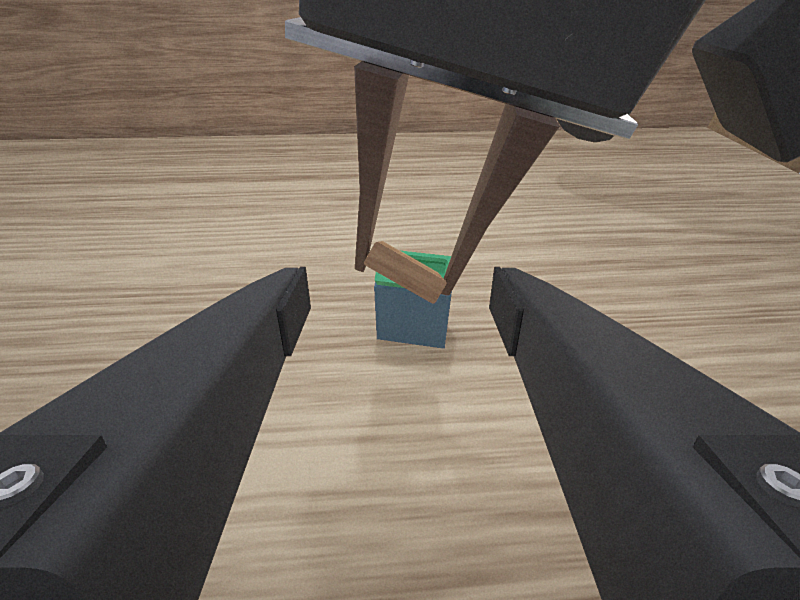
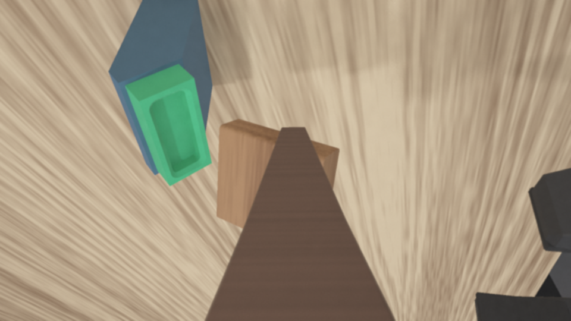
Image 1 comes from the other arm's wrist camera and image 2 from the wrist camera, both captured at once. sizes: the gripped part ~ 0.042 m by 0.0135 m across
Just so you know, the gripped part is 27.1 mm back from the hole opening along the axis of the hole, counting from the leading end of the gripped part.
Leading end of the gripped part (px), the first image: (405, 266)
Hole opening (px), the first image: (413, 268)
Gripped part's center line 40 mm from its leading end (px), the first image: (405, 272)
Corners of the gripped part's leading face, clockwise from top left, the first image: (381, 239), (439, 273), (428, 292), (370, 259)
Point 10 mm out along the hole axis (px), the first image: (412, 264)
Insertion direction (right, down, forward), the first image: [0.10, 0.20, 0.98]
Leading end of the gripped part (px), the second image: (228, 169)
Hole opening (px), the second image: (180, 136)
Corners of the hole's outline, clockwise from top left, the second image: (152, 105), (186, 91), (203, 161), (176, 176)
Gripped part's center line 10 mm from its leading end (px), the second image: (247, 176)
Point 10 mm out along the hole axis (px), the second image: (192, 149)
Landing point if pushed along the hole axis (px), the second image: (195, 134)
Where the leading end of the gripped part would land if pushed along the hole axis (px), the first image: (408, 277)
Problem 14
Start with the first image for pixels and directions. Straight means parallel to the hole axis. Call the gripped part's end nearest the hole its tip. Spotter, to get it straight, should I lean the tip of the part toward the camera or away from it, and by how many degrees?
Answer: Toward the camera, 21°
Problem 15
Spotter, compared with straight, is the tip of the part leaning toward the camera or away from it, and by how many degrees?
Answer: Away from the camera, 21°
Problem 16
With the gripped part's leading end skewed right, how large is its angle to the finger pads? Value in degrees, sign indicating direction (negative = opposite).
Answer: 0
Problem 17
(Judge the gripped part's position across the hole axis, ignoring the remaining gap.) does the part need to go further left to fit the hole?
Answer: no
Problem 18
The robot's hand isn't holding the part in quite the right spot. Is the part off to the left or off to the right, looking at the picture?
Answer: It's off to the left.
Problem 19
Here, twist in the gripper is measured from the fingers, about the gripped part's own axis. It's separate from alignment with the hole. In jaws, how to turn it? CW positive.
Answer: -14°
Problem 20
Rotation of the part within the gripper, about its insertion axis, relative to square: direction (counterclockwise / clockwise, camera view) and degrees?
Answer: clockwise, 14°
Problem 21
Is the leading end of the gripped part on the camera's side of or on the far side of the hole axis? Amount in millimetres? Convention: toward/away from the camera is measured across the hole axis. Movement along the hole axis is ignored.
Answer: Camera's side, 5.2 mm
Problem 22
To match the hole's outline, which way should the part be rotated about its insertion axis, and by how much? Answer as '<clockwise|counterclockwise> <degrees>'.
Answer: counterclockwise 22
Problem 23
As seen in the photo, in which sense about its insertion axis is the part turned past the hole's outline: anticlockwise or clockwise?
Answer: clockwise
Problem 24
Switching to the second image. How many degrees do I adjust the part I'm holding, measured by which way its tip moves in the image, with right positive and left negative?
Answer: 21°
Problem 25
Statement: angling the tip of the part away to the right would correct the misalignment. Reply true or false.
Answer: true
